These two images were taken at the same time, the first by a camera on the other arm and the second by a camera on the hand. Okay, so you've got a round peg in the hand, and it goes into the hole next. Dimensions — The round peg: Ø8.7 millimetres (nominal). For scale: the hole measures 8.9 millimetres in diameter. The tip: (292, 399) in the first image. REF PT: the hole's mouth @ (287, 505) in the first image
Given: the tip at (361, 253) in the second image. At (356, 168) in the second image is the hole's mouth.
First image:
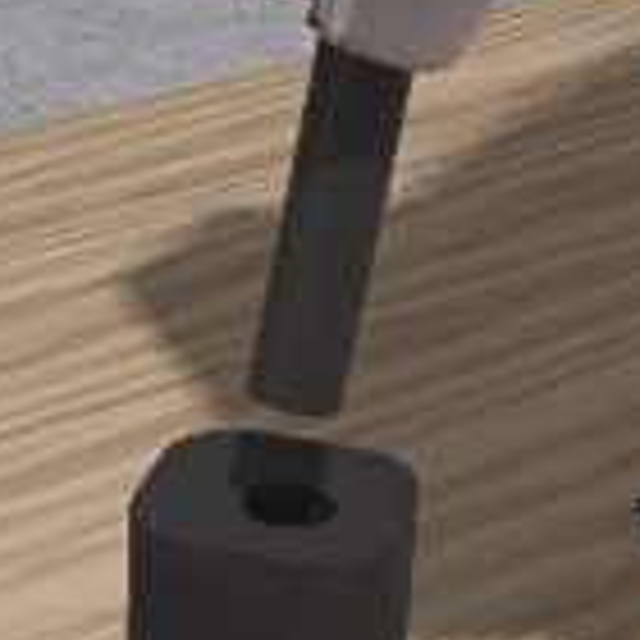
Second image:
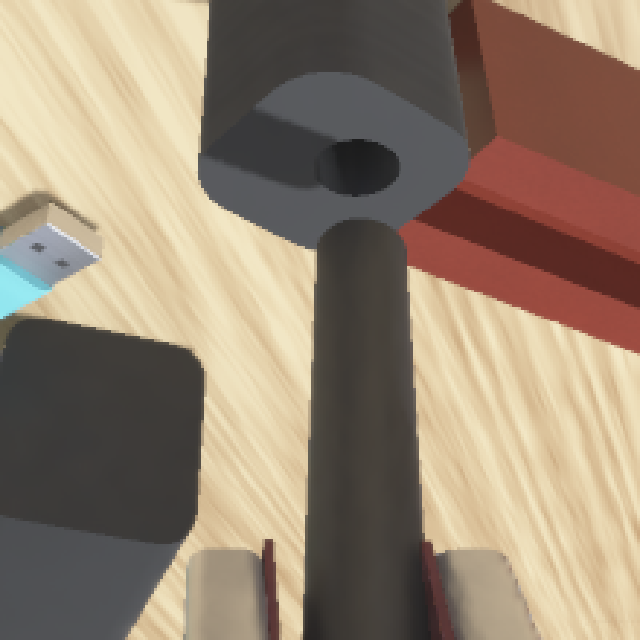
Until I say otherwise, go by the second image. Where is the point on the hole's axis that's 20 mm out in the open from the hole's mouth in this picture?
(366, 337)
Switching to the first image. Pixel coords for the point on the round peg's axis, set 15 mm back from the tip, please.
(326, 240)
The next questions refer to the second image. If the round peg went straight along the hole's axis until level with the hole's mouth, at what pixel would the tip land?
(356, 168)
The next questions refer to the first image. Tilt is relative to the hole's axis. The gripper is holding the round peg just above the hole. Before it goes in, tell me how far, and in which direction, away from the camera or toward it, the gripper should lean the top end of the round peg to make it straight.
7 degrees, toward the camera
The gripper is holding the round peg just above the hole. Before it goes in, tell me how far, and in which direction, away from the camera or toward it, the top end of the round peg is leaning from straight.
7 degrees, away from the camera
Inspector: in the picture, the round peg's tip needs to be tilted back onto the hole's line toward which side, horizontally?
Right
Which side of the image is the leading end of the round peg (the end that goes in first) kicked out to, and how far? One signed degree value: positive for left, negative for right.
9°
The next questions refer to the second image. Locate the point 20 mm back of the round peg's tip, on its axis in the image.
(363, 421)
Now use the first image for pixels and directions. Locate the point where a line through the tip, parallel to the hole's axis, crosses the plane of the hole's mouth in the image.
(287, 504)
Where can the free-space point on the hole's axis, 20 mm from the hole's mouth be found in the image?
(297, 304)
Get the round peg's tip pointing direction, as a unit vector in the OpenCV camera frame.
[-0.16, 0.93, 0.32]
